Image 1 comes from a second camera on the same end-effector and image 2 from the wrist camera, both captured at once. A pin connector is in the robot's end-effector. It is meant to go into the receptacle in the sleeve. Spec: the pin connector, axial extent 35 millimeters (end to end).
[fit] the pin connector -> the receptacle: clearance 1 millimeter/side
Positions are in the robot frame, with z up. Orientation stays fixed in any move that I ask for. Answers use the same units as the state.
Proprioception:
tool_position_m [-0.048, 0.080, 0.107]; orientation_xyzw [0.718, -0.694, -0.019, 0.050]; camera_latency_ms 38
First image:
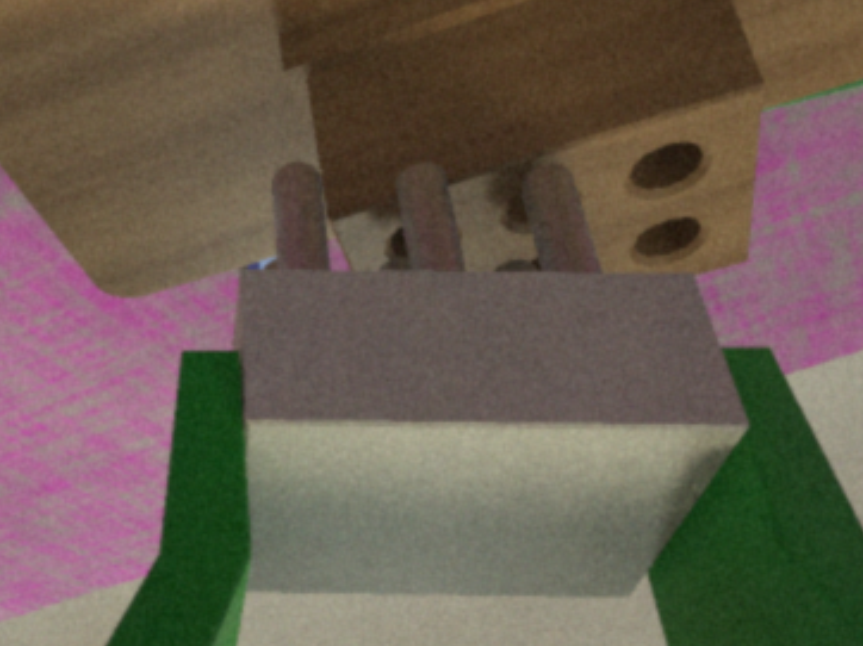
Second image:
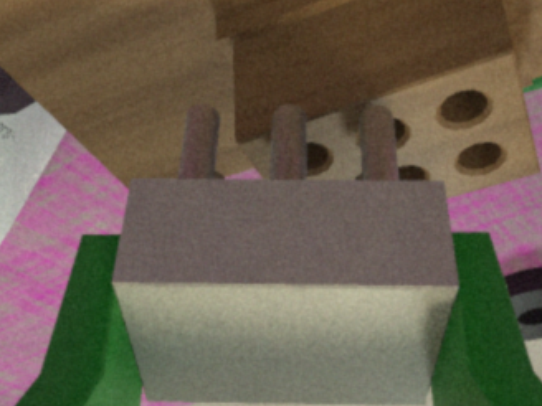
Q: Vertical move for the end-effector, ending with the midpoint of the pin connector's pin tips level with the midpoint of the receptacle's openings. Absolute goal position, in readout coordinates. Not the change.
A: [-0.048, 0.080, 0.105]
